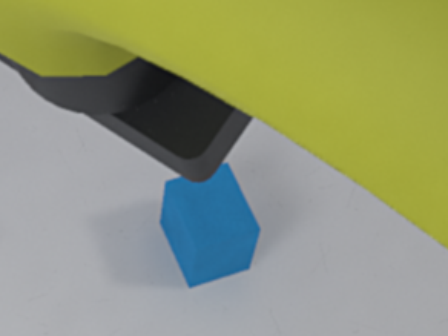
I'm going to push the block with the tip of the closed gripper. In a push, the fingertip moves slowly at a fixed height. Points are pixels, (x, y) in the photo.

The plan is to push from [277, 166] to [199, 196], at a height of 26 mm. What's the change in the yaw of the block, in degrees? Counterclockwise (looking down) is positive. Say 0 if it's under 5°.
44
